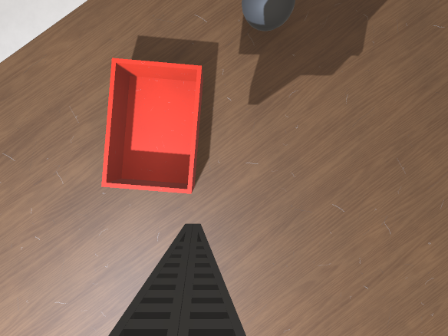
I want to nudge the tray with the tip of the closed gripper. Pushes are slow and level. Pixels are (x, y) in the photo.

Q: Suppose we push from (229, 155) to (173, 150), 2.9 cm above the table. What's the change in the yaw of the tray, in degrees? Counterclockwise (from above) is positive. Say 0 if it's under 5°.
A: -13
